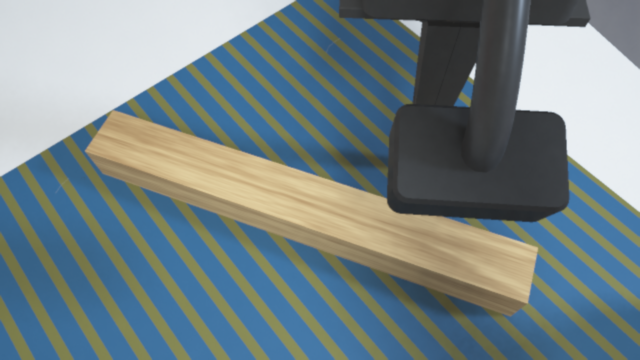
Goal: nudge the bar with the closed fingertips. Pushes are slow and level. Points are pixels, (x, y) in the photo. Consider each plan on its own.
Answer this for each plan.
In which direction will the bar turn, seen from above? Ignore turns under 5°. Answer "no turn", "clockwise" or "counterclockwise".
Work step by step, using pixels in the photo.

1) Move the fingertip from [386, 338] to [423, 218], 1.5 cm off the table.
Center of mass: [299, 207]
Looking along the push, its line passes 7.3 cm right of the center of mass.
Pushing on the right turns it counterclockwise.
Answer: counterclockwise

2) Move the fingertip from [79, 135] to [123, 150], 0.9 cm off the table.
Center of mass: [299, 207]
The line of the push goes through the center of mass.
That leaves almost no lever to turn it.
Answer: no turn

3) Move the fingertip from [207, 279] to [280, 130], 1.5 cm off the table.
Center of mass: [299, 207]
Looking along the push, its line passes 3.3 cm left of the center of mass.
Pushing on the left turns it clockwise.
Answer: clockwise

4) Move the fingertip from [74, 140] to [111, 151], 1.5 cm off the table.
Center of mass: [299, 207]
The line of the push goes through the center of mass.
That leaves almost no lever to turn it.
Answer: no turn
